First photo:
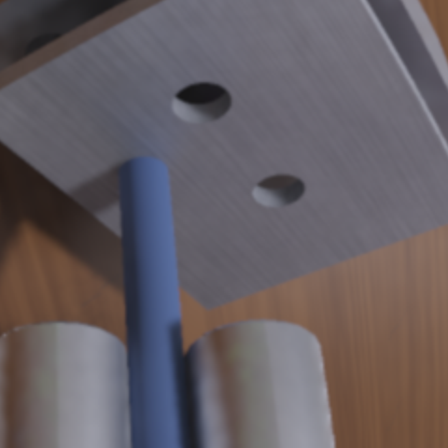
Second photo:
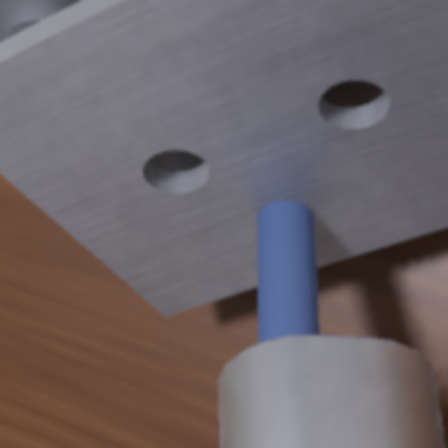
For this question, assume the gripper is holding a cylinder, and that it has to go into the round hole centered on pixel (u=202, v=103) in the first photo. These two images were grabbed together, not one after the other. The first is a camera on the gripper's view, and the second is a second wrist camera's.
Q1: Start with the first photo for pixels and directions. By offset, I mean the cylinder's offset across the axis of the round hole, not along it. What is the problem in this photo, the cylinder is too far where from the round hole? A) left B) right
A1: A
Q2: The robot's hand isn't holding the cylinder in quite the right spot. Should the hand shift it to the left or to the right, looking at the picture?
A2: It should shift it to the right.
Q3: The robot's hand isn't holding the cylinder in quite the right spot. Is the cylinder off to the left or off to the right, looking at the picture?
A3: It's off to the left.
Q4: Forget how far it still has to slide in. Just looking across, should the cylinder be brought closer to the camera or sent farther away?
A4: closer
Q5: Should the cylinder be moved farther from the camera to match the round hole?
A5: No
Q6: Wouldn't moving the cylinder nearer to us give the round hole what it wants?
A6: Yes
